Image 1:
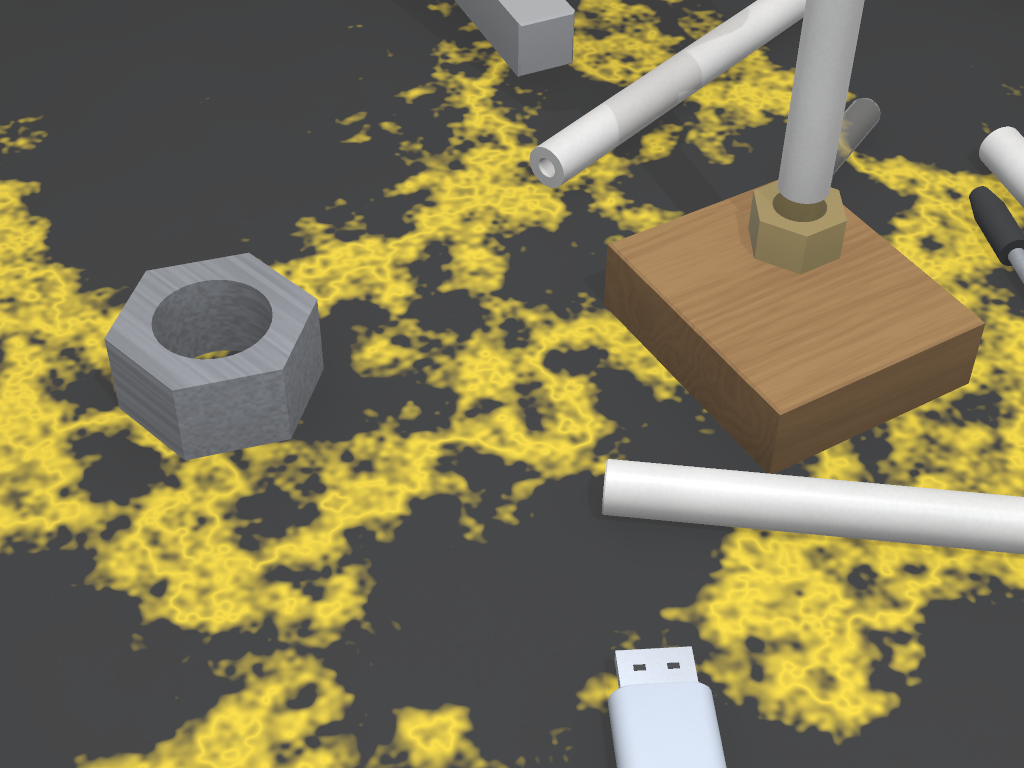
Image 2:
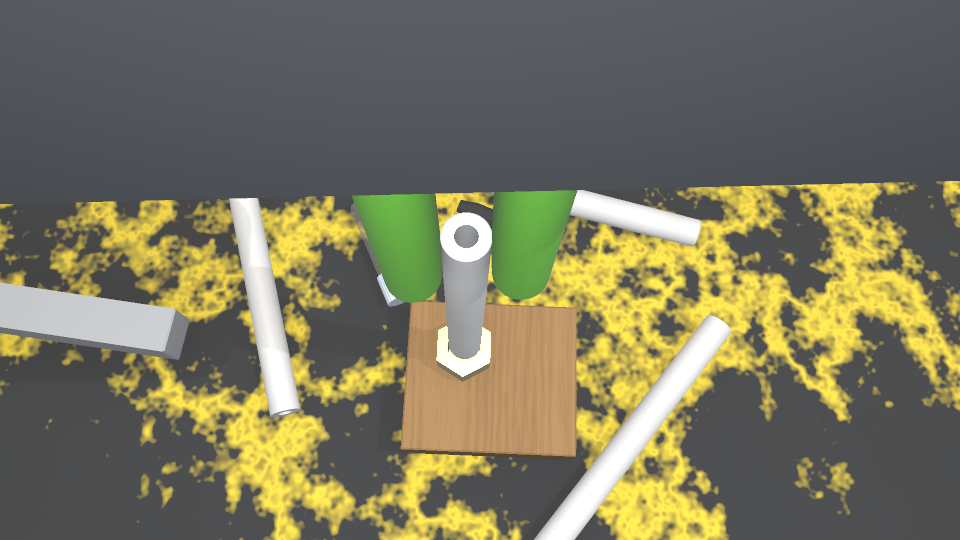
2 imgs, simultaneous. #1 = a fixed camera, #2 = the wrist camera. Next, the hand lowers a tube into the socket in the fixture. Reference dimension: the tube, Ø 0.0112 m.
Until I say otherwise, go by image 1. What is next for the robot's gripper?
It's lined up and straight, so guide it straight in.
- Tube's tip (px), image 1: (803, 187)
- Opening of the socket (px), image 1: (799, 205)
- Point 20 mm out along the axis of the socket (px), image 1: (812, 129)
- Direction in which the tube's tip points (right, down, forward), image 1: [-0.01, 0.72, 0.70]
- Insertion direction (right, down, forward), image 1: [-0.01, 0.72, 0.69]
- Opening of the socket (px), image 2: (464, 346)
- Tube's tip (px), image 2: (464, 343)
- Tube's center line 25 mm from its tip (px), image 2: (464, 327)
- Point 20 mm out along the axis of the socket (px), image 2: (463, 333)
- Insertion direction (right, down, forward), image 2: [-0.02, 0.30, 0.95]
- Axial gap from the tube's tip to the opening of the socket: 5 mm
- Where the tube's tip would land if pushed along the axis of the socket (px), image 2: (464, 346)
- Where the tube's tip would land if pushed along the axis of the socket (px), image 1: (800, 205)
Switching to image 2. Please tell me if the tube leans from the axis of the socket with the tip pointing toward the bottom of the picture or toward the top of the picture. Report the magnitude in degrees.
0 degrees
